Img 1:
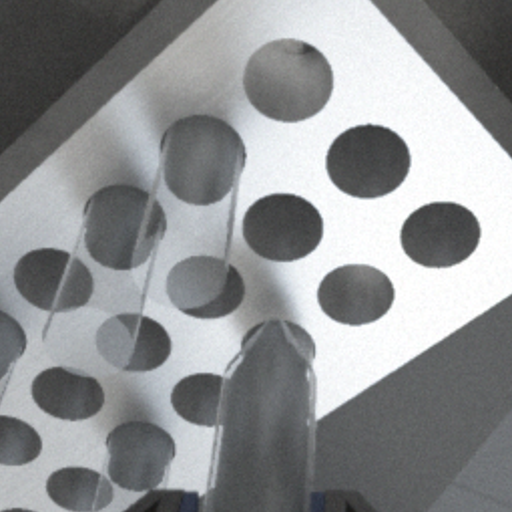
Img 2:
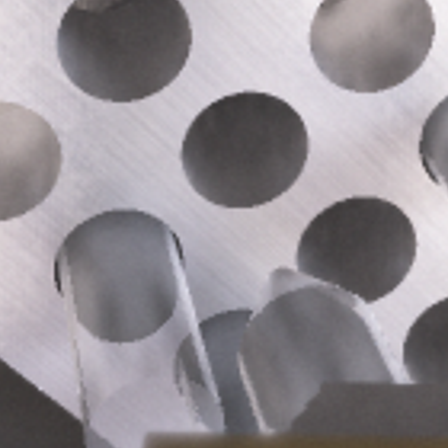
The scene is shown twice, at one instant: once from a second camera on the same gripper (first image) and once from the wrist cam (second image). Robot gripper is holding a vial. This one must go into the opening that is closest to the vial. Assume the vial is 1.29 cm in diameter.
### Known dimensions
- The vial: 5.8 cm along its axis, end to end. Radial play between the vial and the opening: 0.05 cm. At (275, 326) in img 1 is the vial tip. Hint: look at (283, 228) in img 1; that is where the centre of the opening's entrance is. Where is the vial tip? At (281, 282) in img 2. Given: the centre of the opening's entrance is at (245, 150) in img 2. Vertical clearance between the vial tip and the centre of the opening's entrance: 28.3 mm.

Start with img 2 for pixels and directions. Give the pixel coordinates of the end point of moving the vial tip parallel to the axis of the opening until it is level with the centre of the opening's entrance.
(232, 152)
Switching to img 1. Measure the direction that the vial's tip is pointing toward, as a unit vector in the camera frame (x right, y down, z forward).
[0.03, -0.61, 0.79]
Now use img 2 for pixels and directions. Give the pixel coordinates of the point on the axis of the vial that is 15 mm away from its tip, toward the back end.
(318, 370)
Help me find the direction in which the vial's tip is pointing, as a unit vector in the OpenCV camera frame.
[-0.30, -0.35, 0.89]
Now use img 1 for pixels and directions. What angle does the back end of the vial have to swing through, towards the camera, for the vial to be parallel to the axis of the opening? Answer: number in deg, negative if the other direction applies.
2
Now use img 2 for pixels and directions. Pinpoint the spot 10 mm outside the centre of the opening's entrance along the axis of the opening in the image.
(261, 192)
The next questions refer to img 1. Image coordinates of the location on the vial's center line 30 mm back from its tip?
(260, 487)
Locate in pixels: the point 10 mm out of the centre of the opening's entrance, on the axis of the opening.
(280, 262)
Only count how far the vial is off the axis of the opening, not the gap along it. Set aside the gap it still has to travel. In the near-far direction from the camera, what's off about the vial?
It's too near the camera.
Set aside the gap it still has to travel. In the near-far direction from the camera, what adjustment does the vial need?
Move it farther from the camera.
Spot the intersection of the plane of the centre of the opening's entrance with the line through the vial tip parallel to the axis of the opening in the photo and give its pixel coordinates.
(282, 221)
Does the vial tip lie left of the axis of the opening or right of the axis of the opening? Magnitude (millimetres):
Left, 0.2 mm
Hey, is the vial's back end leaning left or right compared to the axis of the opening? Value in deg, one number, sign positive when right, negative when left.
-1
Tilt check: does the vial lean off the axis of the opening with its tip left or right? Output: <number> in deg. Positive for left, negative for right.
-1
